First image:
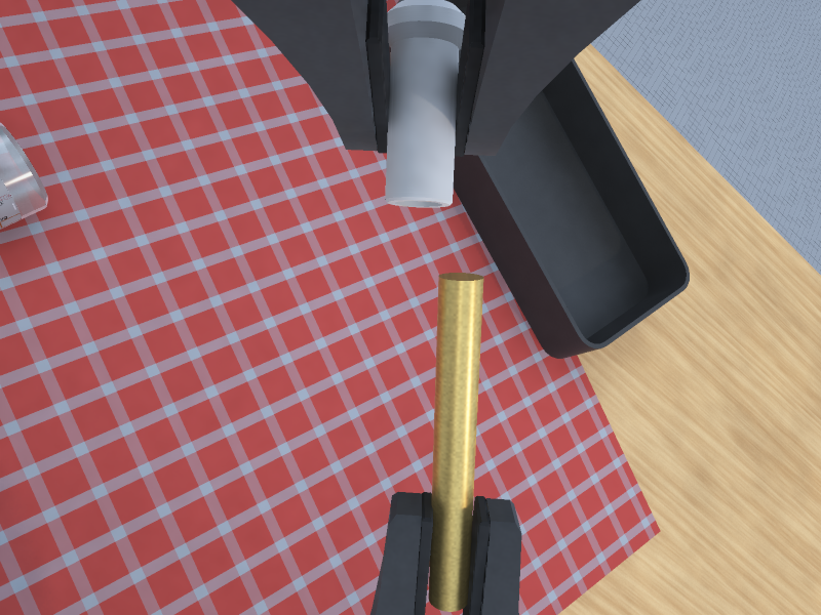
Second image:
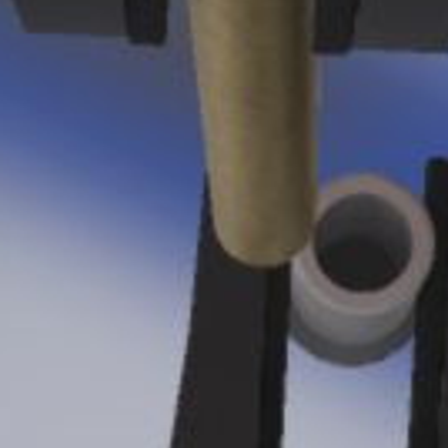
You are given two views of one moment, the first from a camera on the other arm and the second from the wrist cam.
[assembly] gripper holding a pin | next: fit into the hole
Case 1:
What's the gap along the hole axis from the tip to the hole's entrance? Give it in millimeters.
10.9 mm
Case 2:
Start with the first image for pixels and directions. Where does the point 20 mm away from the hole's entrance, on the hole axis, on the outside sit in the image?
(413, 333)
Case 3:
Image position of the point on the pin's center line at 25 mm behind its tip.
(455, 427)
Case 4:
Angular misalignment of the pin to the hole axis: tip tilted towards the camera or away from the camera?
towards
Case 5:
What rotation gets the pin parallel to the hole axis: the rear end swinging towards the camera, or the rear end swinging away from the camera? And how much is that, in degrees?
11° towards
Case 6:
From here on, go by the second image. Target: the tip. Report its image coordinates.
(265, 217)
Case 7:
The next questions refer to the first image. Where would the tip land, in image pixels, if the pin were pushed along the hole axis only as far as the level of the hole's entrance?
(464, 205)
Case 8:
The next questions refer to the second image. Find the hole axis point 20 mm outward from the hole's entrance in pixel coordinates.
(373, 198)
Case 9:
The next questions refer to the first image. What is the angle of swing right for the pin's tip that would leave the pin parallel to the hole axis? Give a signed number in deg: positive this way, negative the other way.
+1
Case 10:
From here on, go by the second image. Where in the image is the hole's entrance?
(363, 243)
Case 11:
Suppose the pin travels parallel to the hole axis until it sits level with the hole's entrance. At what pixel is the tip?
(266, 240)
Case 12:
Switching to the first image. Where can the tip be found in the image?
(461, 276)
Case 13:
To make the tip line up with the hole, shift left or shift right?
left
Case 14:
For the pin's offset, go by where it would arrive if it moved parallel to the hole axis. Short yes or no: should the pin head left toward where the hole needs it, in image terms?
Yes
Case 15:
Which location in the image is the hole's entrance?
(418, 204)
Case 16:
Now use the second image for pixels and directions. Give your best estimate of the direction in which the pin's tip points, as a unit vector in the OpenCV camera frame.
[0.06, 0.19, 0.98]
